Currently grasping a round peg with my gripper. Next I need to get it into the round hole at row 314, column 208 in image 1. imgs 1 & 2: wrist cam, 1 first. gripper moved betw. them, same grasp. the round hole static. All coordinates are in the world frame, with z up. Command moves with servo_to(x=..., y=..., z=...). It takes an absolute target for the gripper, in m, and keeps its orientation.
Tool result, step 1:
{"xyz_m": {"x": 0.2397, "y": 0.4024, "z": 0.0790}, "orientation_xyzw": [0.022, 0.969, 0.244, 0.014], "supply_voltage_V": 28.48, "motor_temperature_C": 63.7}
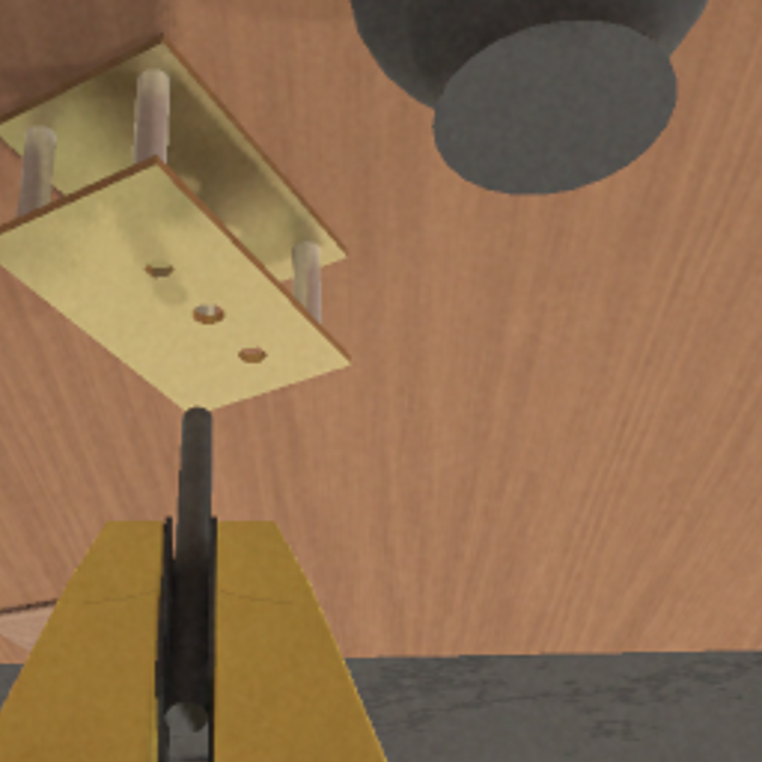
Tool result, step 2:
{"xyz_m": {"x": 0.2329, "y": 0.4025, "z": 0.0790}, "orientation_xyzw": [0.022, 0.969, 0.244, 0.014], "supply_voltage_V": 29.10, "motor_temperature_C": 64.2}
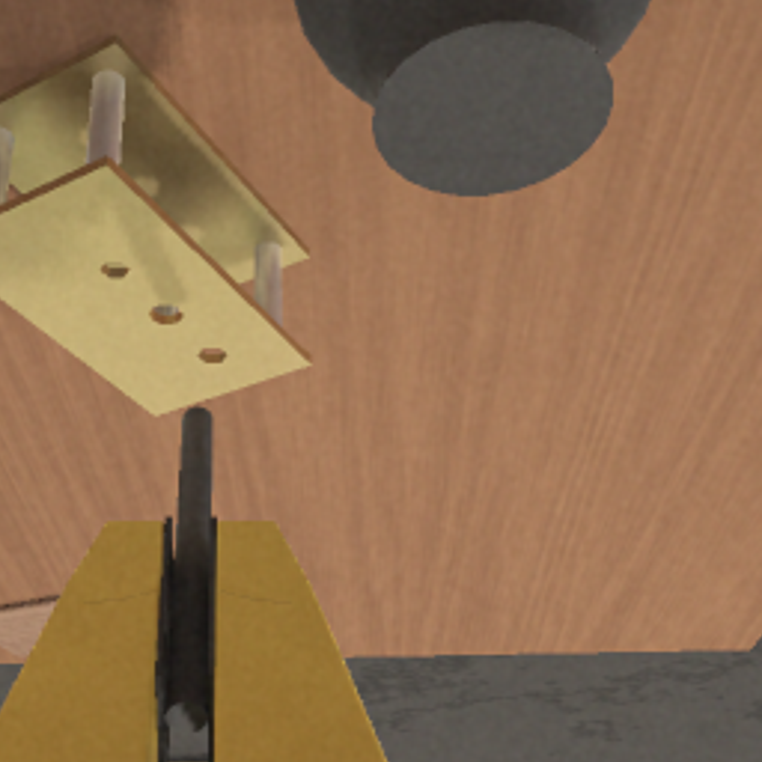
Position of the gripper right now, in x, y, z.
{"x": 0.2329, "y": 0.4025, "z": 0.0790}
